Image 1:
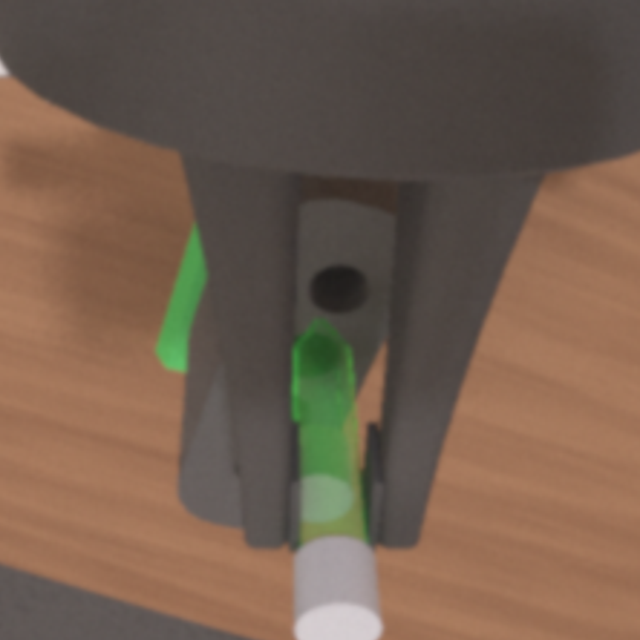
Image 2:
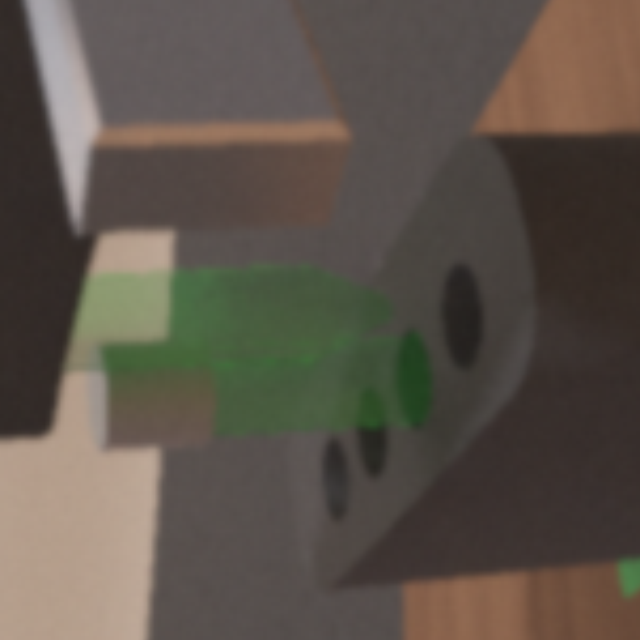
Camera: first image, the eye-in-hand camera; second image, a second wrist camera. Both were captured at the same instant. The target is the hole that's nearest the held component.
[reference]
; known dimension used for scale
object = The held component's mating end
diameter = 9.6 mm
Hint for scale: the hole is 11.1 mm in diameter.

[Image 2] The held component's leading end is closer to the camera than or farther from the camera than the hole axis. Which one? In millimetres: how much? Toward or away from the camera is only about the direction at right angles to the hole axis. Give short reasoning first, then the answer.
Image 2: tip at x=388, y=308, hole at x=461, y=316
Image 1: tip at x=320, y=323, hole at x=339, y=289
Let g be the gap along the axis, d the offset away from image 2's camera, and s the offset downward in image 2
s ≈ -1.2 mm
In image 2 it looks 7.7 mm out along the axis: 0.92 g + 0.39 d = 7.7
In image 1 it looks -3.8 mm across the axis (right is positive): -0.74 d + 0.67 s = -3.8
Solving: g = 6.7 mm, d = 4.0 mm
=> 4.0 mm farther
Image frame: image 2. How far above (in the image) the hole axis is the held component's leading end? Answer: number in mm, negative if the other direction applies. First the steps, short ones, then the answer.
Tip at x=388, y=308, hole at x=461, y=316
Gap along the axis ≈ 6.6 mm
Pushed straight in, it lands at x=446, y=305
Its miss has a component of 11.3 px up in the image
Scale that way ≈ 9.75 px/mm
Offset = 11.3 / 9.75 = 1.2 mm
=> 1.2
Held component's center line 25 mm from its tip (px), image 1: x=326, y=422
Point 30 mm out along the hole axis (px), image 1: x=349, y=404
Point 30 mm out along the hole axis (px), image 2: x=180, y=330
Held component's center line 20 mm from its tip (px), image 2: x=203, y=317
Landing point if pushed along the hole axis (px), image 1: x=318, y=300
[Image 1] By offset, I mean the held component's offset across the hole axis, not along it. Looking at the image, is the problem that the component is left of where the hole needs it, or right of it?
It's left of it.
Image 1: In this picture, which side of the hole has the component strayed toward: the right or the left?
It has strayed toward the left.
